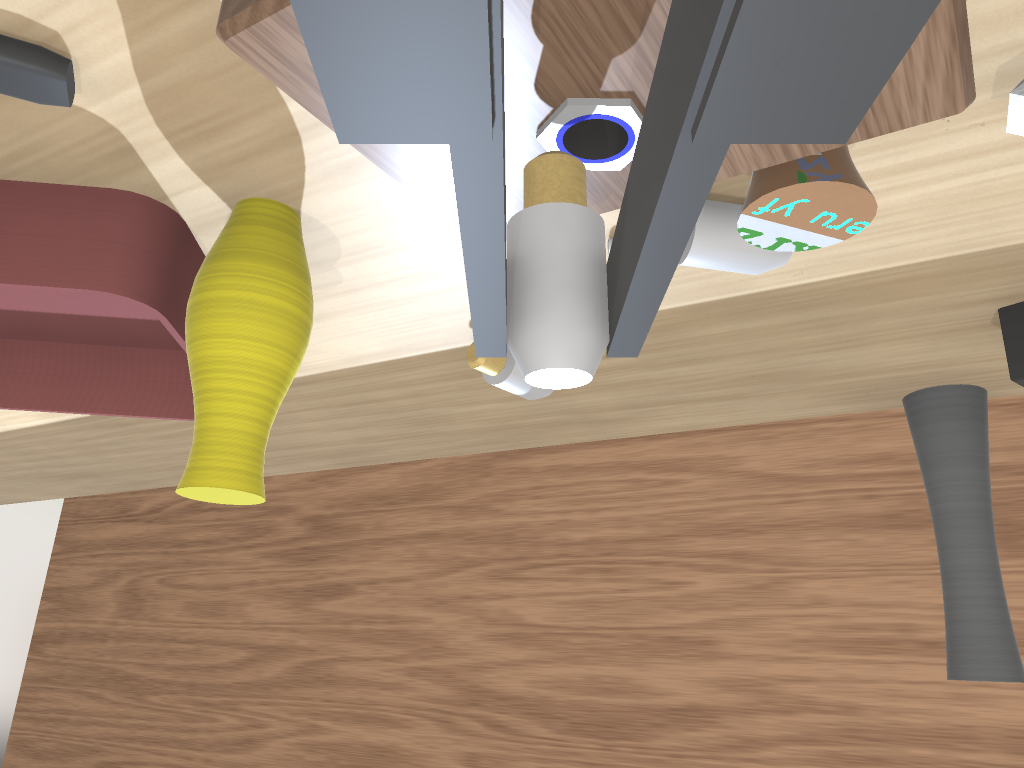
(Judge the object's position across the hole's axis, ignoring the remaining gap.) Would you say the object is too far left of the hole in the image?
Yes

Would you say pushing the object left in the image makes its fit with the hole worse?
Yes

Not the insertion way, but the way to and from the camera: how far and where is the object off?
1 mm too close to the camera

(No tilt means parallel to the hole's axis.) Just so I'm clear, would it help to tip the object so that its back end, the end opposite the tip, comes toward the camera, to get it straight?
Yes

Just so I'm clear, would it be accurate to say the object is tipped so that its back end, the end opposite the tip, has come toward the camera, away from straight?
No

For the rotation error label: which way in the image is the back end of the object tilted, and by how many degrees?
Right, 2.3°

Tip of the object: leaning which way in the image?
Left

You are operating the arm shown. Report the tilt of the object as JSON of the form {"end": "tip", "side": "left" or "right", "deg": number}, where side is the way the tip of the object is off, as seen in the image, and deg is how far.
{"end": "tip", "side": "left", "deg": 2.3}
